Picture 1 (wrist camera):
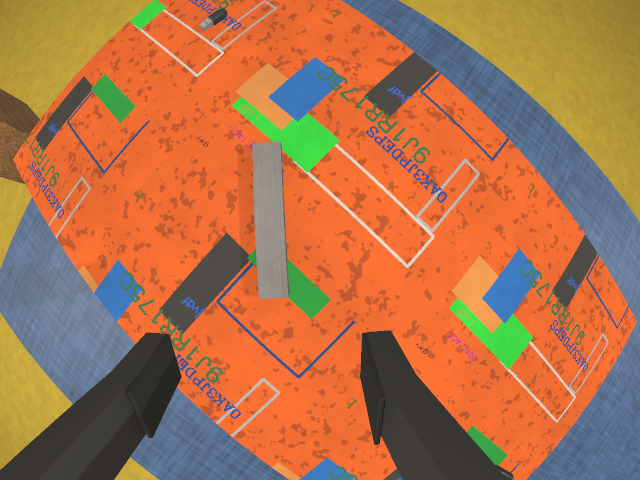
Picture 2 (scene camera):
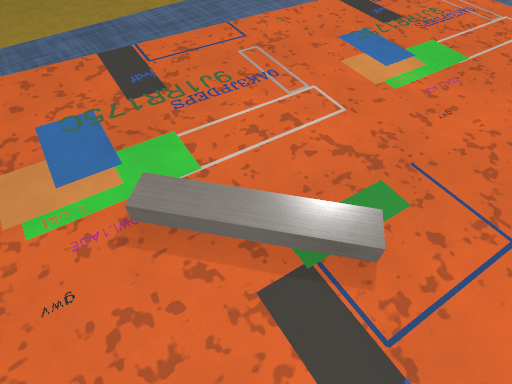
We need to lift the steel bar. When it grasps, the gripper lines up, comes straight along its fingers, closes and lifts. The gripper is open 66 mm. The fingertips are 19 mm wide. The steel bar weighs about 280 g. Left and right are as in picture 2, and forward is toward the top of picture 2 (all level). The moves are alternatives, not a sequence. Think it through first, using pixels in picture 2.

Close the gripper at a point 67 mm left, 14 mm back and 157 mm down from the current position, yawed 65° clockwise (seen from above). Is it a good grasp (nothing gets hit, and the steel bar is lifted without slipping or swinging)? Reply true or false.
Open fingertips: (192, 259) and (320, 235)
Their height above the table: -3 mm
Way in: a finger hits the steel bar at (349, 243).
Answer: false

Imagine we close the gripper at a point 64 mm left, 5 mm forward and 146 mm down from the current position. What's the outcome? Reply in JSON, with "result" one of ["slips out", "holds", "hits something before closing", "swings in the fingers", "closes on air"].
Open fingertips: (252, 259) and (276, 159)
Their height above the table: 8 mm
Way in: clear.
The fingers overlap it by 8 mm from their tips.
Width at the pads: 22 mm
Once gripped, the pads press on it head-on.
Weight: about 280 g
Center of mass: (254, 215)
The pads can hold that.
Answer: {"result": "holds"}

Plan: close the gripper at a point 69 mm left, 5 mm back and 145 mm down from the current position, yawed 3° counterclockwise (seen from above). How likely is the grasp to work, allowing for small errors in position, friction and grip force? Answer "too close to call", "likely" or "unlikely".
Open fingertips: (242, 279) and (263, 170)
Their height above the table: 10 mm
Way in: clear.
The fingers overlap it by 6 mm from their tips.
Width at the pads: 22 mm
Once gripped, the pads press on it head-on.
Weight: about 280 g
Center of mass: (254, 215)
The pads can hold that.
Answer: likely
